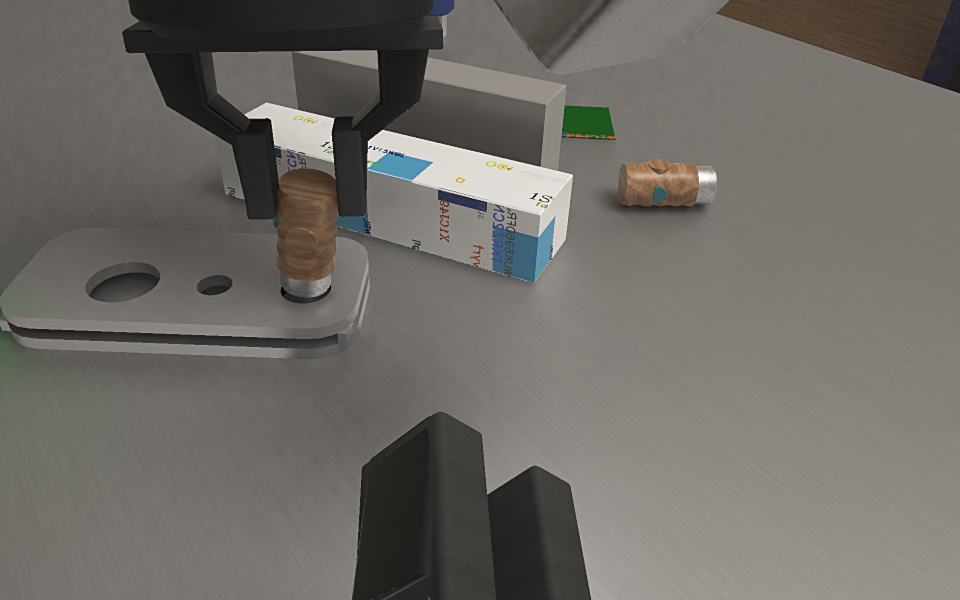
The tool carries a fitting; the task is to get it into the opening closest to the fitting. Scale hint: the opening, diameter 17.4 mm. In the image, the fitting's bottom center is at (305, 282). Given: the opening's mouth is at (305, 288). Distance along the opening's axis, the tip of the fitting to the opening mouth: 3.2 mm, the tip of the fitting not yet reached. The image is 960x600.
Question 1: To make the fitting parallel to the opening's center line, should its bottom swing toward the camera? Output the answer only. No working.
Yes
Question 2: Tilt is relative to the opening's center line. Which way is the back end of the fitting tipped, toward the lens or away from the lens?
Toward the lens
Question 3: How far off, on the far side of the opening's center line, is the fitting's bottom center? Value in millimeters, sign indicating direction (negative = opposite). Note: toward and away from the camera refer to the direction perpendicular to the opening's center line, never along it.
-0.7
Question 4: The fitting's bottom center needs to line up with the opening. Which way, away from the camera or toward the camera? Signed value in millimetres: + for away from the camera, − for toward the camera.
0.7
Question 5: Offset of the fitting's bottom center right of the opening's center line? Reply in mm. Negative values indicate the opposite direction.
0.2
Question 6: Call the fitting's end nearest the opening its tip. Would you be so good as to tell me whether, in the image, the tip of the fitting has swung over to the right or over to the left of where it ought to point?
It has swung 6.5° over to the left.
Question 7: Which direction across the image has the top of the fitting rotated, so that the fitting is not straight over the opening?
Right
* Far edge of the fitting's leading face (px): (304, 267)
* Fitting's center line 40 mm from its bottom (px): (308, 184)
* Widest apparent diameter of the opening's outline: 51 px
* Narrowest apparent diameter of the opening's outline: 29 px
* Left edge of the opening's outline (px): (280, 291)
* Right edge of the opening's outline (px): (331, 285)
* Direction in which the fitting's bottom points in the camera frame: [-0.17, 0.74, 0.65]
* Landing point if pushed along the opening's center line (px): (306, 289)
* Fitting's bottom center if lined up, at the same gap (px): (305, 280)
